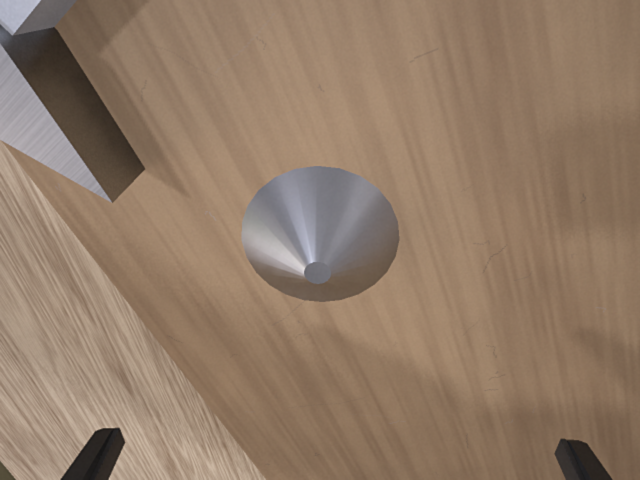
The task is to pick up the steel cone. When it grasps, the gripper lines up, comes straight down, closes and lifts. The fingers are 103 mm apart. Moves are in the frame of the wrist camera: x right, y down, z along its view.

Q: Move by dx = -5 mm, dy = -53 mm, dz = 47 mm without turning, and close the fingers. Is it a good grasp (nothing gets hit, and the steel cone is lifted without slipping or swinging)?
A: No

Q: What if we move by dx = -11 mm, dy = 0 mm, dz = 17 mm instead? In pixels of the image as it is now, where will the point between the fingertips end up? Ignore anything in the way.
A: [293, 412]

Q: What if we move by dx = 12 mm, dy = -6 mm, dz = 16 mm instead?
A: [376, 392]
